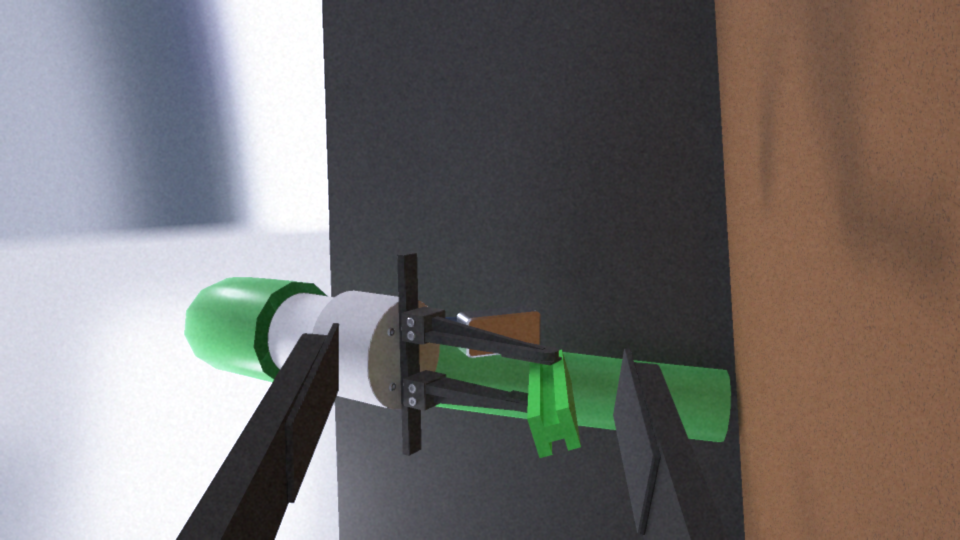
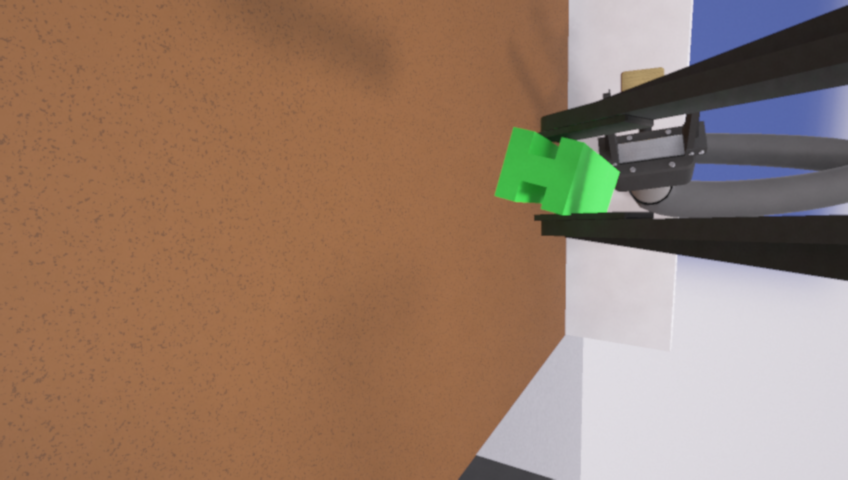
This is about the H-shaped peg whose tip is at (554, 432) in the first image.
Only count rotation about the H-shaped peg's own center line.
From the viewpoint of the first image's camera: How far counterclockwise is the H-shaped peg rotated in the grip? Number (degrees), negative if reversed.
16.9

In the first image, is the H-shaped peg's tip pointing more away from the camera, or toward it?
Toward

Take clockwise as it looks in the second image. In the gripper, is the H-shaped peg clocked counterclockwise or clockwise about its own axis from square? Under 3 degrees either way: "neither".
Clockwise

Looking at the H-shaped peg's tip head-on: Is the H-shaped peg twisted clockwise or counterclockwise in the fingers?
Counterclockwise
